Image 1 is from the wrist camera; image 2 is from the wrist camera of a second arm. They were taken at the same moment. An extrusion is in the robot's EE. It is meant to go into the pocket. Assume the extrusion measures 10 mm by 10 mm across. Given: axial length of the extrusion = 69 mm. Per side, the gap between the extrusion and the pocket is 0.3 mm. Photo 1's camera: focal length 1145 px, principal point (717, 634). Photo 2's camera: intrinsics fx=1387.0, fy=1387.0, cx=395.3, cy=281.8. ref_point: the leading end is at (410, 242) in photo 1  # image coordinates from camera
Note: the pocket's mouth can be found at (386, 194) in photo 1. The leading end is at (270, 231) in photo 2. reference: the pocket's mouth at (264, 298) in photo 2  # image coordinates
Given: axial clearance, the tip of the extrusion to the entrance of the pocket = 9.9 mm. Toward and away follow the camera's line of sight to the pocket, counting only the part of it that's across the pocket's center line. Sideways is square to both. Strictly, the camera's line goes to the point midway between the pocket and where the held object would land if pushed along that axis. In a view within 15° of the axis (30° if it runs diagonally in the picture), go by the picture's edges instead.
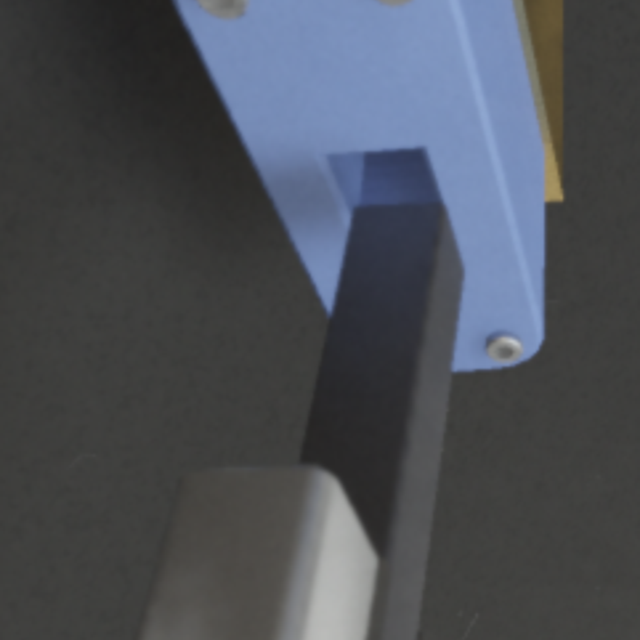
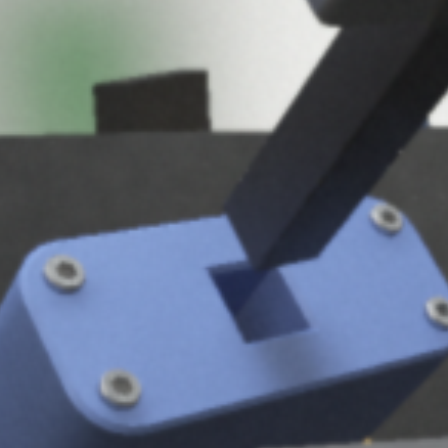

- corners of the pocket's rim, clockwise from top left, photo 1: (324, 160), (420, 152), (444, 226), (355, 233)
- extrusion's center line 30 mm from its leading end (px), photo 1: (373, 456)
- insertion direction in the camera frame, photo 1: [-0.06, -0.89, 0.45]
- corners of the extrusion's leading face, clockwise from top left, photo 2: (220, 204), (286, 192), (320, 258), (254, 272)
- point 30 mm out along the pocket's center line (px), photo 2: (375, 154)
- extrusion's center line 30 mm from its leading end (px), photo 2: (379, 81)
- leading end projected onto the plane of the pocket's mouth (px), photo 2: (237, 276)
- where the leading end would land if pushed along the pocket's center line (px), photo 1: (416, 177)

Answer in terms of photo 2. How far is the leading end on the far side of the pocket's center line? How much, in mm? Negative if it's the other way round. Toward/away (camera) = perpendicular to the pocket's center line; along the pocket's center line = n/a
0.5

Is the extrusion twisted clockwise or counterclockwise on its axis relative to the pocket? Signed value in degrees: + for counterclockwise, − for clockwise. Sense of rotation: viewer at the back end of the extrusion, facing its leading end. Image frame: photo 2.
-0.5

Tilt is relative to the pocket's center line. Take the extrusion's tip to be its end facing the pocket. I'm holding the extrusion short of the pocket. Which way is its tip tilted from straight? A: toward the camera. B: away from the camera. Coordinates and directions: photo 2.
B

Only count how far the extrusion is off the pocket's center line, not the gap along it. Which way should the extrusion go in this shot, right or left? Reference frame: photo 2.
It should go right.

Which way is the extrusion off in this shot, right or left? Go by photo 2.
It's off to the left.

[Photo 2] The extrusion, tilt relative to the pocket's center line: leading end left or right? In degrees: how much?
right, 0.1 degrees

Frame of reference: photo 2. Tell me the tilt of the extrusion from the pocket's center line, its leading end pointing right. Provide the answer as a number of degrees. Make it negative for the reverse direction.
0.1

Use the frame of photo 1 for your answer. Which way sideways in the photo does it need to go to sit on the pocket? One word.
left

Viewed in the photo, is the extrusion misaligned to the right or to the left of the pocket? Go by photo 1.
Right
